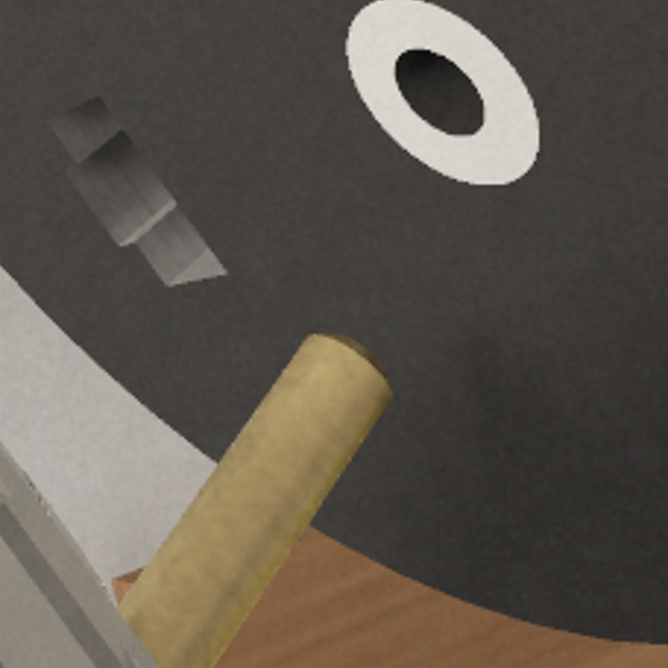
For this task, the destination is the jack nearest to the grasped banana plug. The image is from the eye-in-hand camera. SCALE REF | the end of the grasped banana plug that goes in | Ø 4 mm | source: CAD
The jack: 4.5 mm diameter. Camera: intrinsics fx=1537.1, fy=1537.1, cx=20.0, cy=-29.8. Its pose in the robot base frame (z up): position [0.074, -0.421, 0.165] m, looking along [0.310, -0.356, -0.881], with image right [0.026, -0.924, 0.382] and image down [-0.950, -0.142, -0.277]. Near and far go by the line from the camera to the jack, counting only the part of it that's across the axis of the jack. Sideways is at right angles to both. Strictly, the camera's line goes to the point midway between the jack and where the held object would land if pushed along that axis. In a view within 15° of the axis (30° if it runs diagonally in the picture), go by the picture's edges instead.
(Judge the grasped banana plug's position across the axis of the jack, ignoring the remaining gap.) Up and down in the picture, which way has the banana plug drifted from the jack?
Down
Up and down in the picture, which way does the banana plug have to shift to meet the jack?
Up
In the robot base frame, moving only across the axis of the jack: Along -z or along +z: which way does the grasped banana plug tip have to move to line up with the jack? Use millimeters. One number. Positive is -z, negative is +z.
-3
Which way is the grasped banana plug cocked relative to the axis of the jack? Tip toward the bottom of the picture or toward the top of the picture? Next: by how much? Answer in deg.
Up, 8.8 degrees
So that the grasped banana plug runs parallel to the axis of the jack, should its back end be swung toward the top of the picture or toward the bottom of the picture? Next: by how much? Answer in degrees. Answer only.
Up, 8.8 degrees
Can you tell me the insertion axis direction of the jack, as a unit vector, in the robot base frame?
[0.66, -0.75, 0.00]
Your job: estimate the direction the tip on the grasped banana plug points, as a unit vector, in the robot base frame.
[0.78, -0.62, 0.07]
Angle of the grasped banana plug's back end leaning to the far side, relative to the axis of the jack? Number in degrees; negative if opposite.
+7.4
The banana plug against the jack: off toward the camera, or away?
away
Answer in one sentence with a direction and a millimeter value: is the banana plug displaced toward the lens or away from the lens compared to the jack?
It is displaced 4 mm away from the lens.
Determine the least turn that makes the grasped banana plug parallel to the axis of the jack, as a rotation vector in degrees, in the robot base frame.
[3, 3, -11]
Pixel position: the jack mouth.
(439, 92)
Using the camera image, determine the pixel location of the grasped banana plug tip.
(356, 356)
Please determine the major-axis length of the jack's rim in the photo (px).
109 px
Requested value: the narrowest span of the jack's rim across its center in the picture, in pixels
64 px
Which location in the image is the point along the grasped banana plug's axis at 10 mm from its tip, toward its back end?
(216, 561)
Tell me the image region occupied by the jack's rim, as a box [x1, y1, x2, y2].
[395, 48, 485, 136]
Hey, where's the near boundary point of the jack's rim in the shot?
(461, 67)
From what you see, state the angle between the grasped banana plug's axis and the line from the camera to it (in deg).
69.8 degrees
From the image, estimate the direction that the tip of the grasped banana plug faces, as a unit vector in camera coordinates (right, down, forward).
[0.62, -0.68, 0.40]
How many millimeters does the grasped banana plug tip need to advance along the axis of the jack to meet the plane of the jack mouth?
9 mm
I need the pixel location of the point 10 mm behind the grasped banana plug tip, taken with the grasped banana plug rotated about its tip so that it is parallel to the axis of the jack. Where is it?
(193, 526)
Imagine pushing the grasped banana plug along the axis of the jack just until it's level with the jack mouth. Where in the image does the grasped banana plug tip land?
(485, 221)
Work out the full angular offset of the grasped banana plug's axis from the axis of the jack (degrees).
11.5 degrees
